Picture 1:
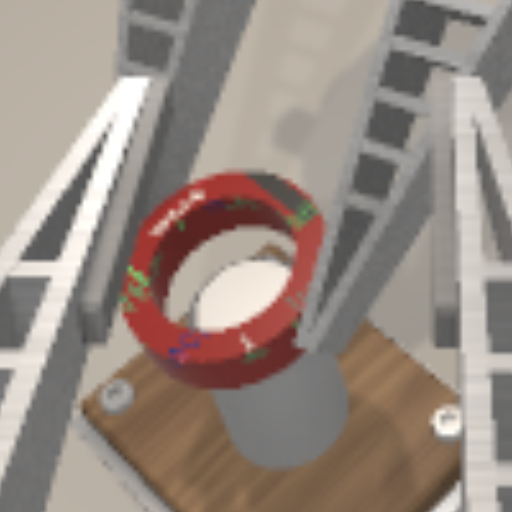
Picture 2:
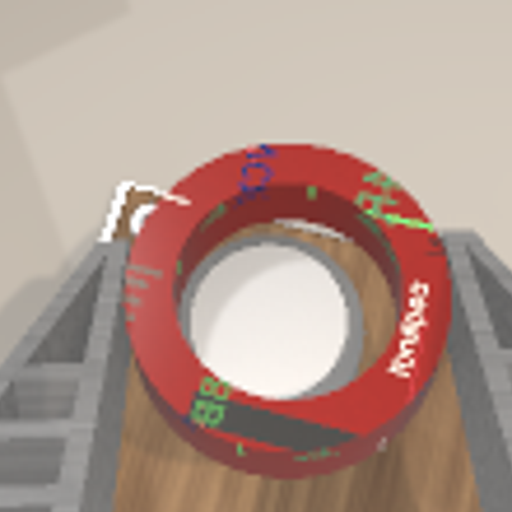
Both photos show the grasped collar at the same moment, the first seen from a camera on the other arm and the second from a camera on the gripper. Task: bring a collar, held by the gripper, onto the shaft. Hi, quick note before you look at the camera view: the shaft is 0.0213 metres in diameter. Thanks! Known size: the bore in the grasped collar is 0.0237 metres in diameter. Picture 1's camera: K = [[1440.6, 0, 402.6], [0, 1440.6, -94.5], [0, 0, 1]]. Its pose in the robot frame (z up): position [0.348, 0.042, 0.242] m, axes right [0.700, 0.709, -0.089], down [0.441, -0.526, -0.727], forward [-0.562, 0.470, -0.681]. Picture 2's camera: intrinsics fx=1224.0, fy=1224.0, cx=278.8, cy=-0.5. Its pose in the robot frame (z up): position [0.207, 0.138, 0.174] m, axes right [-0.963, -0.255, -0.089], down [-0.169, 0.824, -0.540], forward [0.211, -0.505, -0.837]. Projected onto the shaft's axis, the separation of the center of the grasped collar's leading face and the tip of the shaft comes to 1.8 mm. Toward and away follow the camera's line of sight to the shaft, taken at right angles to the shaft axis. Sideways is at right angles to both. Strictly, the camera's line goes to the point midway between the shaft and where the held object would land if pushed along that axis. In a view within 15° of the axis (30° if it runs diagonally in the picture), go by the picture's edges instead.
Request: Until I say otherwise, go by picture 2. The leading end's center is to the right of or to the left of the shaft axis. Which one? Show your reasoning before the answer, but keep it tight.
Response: Leading end at [287, 319], shaft at [268, 319]
Gap along the axis ≈ 1.8 mm
Pushed straight on, it lands at [287, 324]
Its miss has a component of 18.4 px to the right
Scale that way ≈ 9.1 px/mm
Offset = 18.4 / 9.1 = 2.0 mm
Answer: Right
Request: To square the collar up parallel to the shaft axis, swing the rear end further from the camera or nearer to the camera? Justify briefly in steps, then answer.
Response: If it were straight, the collar would be seen about 17° from end-on
It's seen about 23° from end-on
Its rear end leans 23 - 17 = 6° further from the camera, so its leading end points nearer to the camera
Answer: Nearer
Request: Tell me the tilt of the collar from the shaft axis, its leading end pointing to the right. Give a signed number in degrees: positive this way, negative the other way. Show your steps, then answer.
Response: Leading end at [287, 319]
10 mm back along its center line: [288, 280]
If it were straight, that would be at [287, 289]
The difference has a component of 0.7 px to the right
At about 9.83 px/mm, that's 0.7 / 9.83 = 0.1 mm
Its rear end leans asin(0.1 / 10) = 1° that way, so its leading end points to the left
Answer: -1
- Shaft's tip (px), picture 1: [249, 304]
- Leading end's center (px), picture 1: [238, 291]
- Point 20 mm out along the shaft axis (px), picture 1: [219, 226]
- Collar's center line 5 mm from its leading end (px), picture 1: [229, 274]
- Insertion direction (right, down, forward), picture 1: [0.15, 0.76, 0.63]
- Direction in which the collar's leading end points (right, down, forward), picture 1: [0.21, 0.70, 0.68]
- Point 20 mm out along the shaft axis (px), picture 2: [267, 257]
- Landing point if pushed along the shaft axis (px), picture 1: [240, 297]
